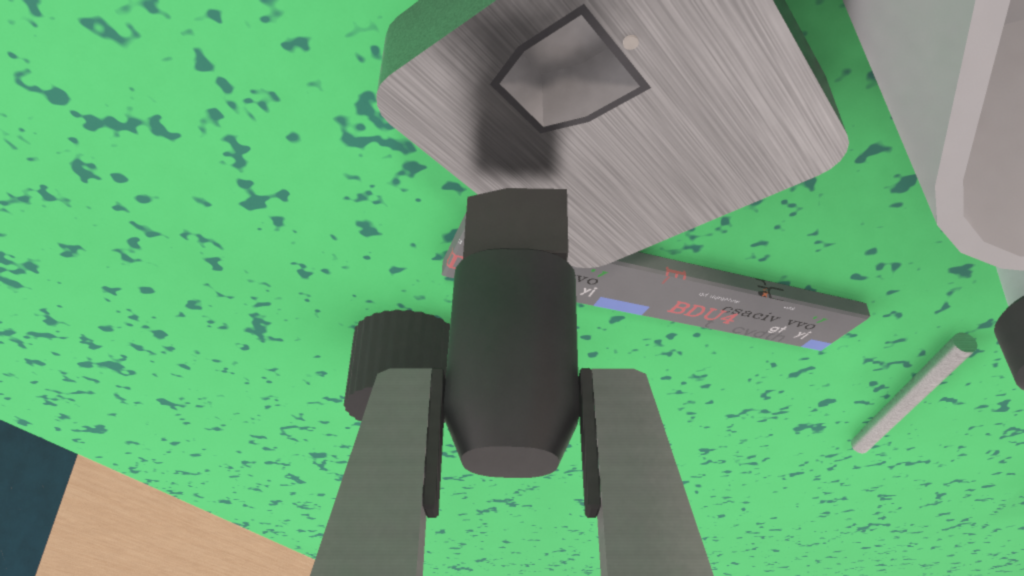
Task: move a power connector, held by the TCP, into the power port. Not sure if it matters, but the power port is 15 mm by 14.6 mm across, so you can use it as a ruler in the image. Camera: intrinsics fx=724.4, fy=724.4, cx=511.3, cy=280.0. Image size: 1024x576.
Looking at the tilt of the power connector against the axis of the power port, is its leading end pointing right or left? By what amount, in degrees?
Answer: 1.5° right
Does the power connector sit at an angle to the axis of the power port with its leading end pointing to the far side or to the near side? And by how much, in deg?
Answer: 1.0° to the near side
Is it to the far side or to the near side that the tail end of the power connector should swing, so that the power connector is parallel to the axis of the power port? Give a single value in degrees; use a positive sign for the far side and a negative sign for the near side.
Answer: -1.0
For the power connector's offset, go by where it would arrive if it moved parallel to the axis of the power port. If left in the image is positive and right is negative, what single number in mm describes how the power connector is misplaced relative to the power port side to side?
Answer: +8 mm
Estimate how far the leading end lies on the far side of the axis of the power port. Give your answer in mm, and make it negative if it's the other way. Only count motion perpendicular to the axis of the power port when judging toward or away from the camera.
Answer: 21
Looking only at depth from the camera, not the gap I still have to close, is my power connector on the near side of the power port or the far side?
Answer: It's on the far side.
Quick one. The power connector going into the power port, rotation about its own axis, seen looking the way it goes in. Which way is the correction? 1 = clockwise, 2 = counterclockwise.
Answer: 2
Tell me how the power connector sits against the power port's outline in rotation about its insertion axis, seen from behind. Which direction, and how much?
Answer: Clockwise, 38.2 degrees
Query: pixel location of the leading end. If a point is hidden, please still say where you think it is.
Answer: (516, 217)
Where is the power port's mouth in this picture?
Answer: (565, 80)
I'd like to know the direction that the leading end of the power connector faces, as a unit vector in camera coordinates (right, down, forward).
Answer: [0.02, -0.84, 0.55]
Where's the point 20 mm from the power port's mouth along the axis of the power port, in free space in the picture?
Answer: (572, 190)
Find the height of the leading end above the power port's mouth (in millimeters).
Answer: 7
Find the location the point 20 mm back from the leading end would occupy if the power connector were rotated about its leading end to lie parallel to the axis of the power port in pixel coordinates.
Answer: (517, 328)
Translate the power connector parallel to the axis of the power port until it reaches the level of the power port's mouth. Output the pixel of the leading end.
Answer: (516, 182)
